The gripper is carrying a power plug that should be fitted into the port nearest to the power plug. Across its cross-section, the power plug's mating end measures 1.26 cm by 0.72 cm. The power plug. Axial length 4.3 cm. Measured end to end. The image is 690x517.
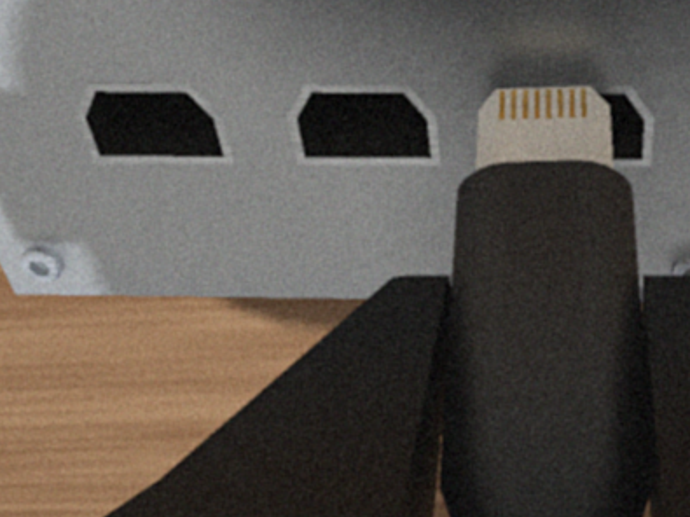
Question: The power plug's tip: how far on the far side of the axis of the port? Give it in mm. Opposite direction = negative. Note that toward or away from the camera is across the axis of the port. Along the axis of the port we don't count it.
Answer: -3.3

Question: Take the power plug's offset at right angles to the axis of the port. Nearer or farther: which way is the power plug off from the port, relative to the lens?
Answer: Nearer

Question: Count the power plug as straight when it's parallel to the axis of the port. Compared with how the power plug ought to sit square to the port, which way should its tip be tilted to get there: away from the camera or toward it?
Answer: Away from the camera

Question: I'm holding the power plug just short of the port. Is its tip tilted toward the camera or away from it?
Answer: Toward the camera.

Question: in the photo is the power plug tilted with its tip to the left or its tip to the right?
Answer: left

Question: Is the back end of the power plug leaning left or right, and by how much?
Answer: Right, 3°
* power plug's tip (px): [544, 111]
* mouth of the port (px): [578, 126]
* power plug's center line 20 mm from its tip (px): [545, 291]
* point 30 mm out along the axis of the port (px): [575, 346]
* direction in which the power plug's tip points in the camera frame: [0.00, -0.82, 0.57]
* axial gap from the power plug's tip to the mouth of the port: 2.4 mm
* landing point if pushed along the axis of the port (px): [545, 97]
